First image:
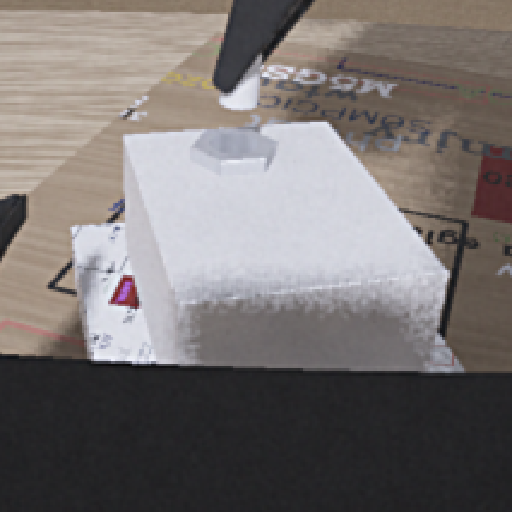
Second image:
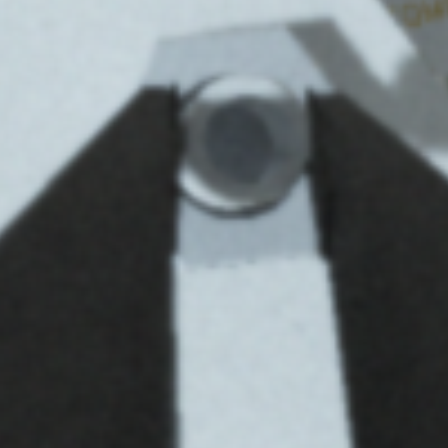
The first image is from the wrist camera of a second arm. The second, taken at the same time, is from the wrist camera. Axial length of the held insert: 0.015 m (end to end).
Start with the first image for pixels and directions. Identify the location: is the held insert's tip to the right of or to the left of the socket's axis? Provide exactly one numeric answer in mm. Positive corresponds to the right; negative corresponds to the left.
0.6

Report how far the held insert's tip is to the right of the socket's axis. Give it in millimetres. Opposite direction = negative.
0.6

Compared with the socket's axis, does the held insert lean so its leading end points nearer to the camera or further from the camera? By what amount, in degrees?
2° nearer

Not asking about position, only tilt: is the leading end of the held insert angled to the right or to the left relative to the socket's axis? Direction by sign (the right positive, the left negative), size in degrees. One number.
-2

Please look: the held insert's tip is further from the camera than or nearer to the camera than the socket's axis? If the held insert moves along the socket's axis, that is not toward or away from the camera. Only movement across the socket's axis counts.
nearer

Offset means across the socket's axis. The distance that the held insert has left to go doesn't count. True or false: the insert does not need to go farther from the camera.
False
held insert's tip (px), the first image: (238, 102)
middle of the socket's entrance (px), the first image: (234, 143)
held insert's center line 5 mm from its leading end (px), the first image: (239, 83)
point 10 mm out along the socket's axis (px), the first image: (235, 107)
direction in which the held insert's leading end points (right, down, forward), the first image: [-0.08, 0.89, 0.45]
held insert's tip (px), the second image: (231, 147)
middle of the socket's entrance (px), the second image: (235, 146)
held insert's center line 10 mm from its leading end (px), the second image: (243, 141)
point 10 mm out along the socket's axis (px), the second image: (241, 137)
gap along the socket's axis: 12.0 mm
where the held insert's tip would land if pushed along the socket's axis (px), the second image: (224, 157)
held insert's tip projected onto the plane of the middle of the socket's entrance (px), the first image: (236, 145)
